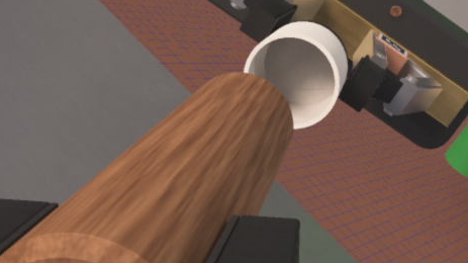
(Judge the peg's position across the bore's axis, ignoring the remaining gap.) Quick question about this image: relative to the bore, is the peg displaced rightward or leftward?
It's displaced leftward.
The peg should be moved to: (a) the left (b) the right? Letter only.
b
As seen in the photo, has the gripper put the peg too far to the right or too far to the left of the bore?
It has put it too far to the left.
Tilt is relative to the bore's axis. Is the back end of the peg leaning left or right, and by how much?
Right, 2°
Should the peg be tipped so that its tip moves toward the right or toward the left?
Its tip should move toward the right.
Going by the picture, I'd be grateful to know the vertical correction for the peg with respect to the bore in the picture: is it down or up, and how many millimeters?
Down, 2.3 mm
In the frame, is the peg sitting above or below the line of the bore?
Above
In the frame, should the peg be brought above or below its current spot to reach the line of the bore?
Below
